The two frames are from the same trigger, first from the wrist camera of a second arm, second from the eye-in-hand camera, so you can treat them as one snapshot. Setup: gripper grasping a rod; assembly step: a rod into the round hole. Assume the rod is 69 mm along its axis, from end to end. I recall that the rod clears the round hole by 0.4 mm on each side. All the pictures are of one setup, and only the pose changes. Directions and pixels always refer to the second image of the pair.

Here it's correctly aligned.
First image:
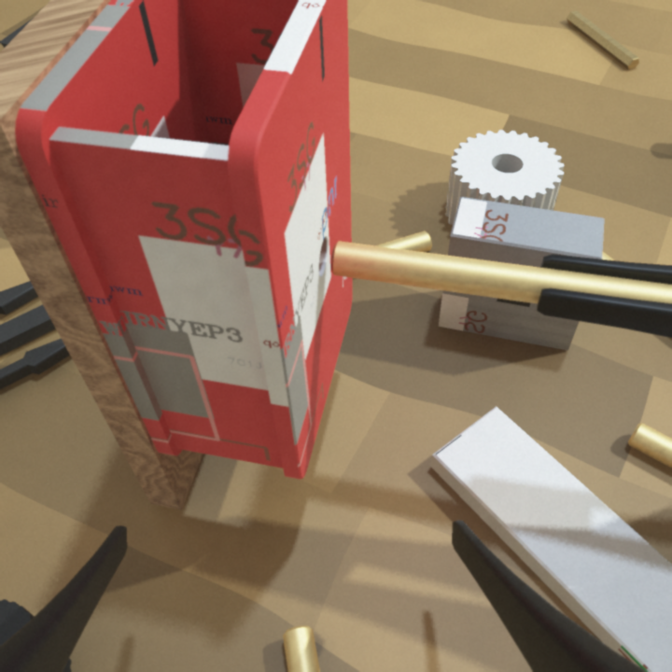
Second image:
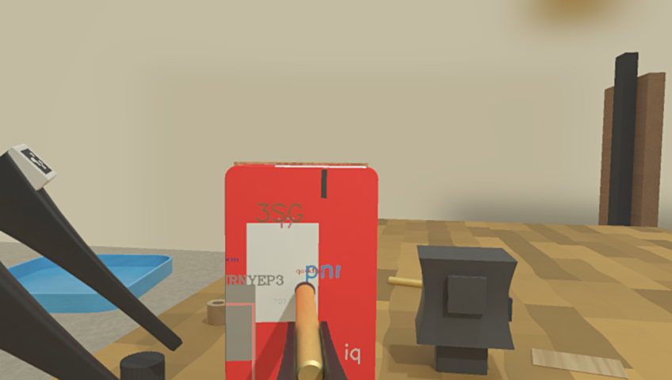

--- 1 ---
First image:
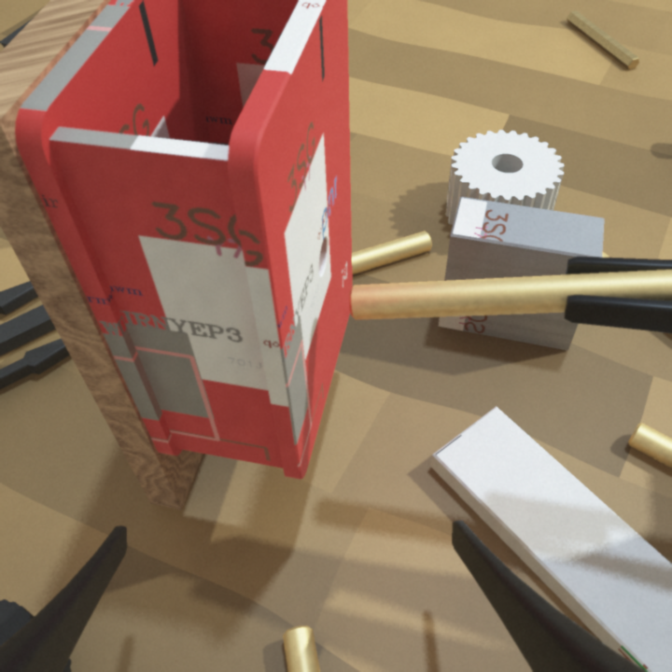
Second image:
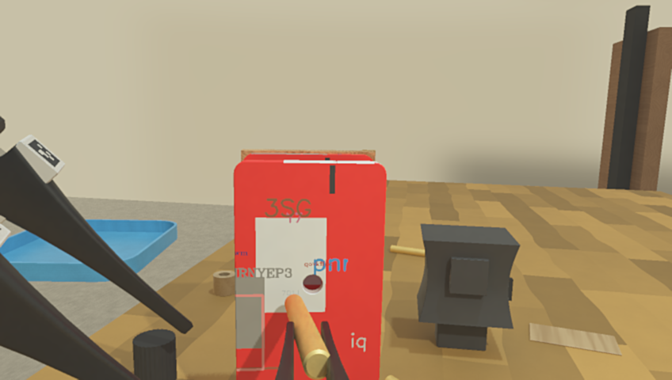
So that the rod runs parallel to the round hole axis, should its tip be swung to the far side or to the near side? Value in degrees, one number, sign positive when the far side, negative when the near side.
-10
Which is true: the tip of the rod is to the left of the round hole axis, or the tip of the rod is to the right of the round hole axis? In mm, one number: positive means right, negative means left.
-7.4
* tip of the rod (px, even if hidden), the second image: (293, 303)
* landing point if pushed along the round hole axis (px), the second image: (293, 295)
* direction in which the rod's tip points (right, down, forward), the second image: [-0.17, 0.02, 0.99]
